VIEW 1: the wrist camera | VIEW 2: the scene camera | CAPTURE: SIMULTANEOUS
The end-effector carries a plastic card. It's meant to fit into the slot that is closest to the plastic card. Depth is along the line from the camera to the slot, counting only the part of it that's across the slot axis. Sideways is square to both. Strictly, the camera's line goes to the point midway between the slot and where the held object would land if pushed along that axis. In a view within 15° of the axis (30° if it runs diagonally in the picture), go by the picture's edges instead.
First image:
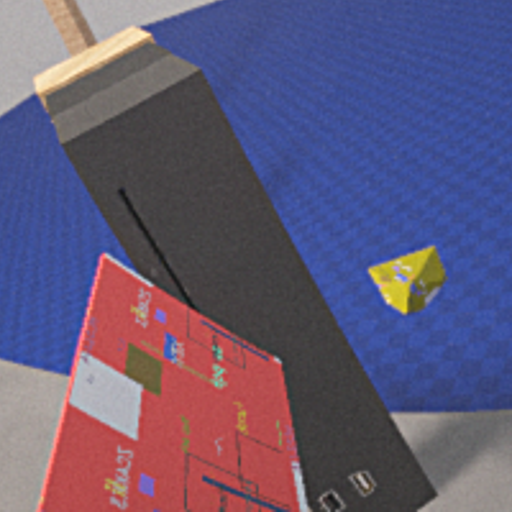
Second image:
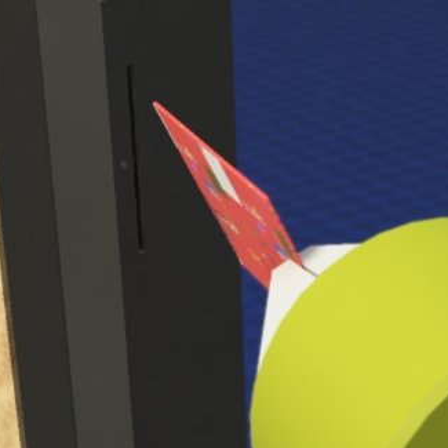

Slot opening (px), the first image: (166, 266)
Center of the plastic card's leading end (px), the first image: (194, 312)
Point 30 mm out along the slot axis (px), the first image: (194, 312)
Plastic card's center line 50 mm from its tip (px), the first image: (194, 459)
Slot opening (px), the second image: (136, 161)
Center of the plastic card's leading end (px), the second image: (199, 185)
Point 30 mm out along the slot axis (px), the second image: (196, 187)
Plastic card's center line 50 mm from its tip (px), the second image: (262, 243)
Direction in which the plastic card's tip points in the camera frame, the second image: [-0.32, -0.45, 0.84]
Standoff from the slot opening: 32 mm
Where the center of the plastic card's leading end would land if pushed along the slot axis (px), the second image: (136, 157)
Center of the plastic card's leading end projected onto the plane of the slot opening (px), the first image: (164, 263)

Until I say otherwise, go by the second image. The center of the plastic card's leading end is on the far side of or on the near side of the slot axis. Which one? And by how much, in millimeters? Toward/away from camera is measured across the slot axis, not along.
Near side, 1 mm

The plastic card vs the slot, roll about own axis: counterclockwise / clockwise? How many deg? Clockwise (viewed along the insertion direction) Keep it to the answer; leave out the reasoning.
Counterclockwise, 25°

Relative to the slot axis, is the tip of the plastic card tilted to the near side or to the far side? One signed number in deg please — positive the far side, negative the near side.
15

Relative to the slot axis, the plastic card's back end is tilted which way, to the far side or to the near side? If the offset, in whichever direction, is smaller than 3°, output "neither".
Near side

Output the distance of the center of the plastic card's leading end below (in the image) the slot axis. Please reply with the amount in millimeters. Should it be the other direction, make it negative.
-1

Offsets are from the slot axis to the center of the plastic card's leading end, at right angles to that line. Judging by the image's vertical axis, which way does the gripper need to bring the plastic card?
Down

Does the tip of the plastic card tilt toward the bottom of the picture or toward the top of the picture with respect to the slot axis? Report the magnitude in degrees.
Up, 8°

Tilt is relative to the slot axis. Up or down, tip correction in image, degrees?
Down 8°

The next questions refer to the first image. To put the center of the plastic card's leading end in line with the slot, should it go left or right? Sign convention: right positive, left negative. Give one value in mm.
0

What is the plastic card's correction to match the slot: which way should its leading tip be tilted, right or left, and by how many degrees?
Left, 17 degrees
